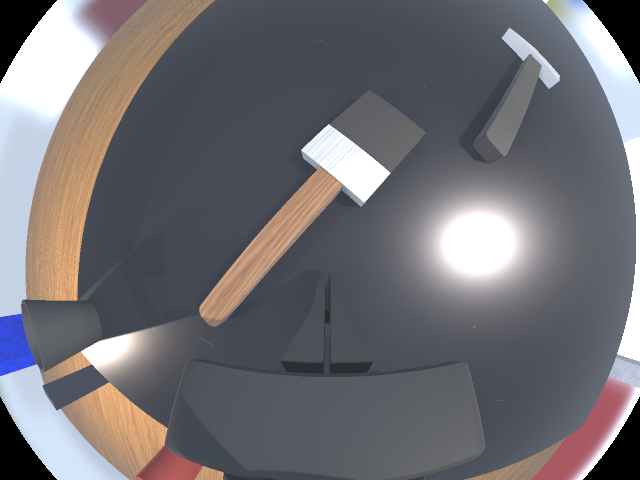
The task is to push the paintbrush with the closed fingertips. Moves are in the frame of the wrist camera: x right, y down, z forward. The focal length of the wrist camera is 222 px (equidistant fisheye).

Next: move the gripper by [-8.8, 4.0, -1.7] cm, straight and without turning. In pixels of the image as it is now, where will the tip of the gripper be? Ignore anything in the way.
[189, 338]

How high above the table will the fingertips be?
2.4 cm

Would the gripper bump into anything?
No

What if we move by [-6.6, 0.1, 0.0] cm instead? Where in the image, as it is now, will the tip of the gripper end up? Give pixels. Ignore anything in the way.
[225, 277]

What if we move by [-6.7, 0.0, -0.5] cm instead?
[220, 276]
